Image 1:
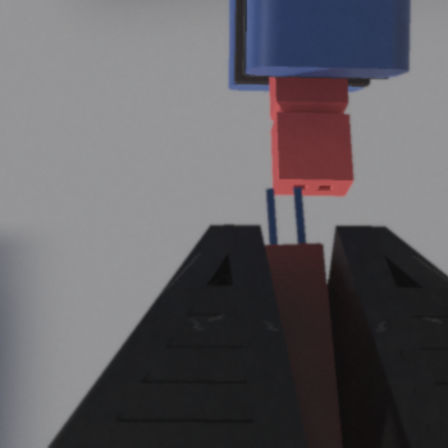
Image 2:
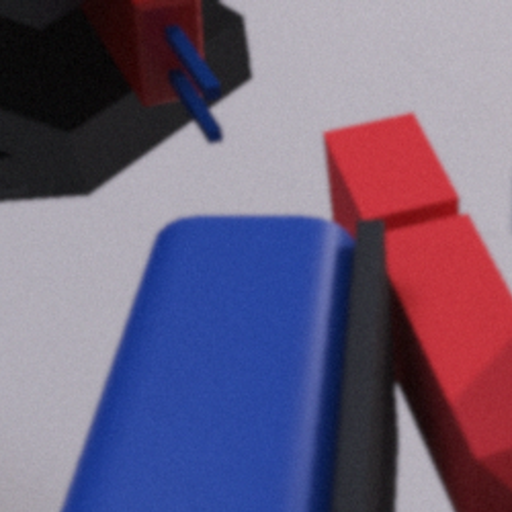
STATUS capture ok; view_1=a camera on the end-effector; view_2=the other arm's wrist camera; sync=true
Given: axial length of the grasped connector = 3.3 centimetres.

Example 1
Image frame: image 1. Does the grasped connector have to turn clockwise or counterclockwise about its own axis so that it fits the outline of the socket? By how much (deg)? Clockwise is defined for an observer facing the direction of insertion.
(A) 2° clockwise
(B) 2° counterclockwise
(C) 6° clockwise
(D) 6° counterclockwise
C

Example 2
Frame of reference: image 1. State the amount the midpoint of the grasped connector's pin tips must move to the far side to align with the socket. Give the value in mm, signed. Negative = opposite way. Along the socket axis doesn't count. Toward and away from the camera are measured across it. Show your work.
Image 1: tip at (283, 189), socket at (312, 187)
Image 2: tip at (214, 115), socket at (372, 179)
Let g be the gap along the axis, d the offset away from image 1's camera, and s the offset to the right in image 1
s ≈ -2.8 mm
In image 1 it looks 0.1 mm out along the axis: 0.95 g + 0.33 d = 0.1
In image 2 it looks -5.8 mm across the axis (right is positive): 0.9 d - 0.44 s = -5.8
Solving: g = 2.8 mm, d = -7.8 mm
Answer: 7.8

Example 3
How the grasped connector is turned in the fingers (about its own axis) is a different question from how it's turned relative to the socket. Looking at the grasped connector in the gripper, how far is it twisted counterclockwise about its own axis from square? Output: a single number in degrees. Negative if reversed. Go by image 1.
6

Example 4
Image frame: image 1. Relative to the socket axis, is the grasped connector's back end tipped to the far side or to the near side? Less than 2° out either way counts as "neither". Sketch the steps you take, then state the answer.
If it were straight, the grasped connector would be seen about 71° from end-on
It's seen about 63° from end-on
Its back end leans 71 - 63 = 8° to the near side, so its tip points to the far side
Answer: Near side

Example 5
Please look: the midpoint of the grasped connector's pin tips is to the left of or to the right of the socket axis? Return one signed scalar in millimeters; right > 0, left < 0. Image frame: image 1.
-2.8

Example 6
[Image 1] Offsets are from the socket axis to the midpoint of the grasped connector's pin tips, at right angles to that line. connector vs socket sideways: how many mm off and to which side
2.8 mm, left

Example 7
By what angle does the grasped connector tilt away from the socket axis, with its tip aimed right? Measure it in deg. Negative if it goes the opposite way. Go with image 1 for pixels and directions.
-2

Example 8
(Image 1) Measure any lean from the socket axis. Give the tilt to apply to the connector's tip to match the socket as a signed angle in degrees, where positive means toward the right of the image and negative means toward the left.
+2°

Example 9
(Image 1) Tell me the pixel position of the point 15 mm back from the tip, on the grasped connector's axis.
(295, 346)

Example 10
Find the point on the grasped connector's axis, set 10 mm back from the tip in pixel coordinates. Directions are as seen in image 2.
(148, 18)

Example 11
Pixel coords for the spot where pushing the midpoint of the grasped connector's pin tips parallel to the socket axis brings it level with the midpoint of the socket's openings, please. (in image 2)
(227, 147)

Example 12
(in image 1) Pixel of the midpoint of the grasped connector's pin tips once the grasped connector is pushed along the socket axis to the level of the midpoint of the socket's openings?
(282, 161)
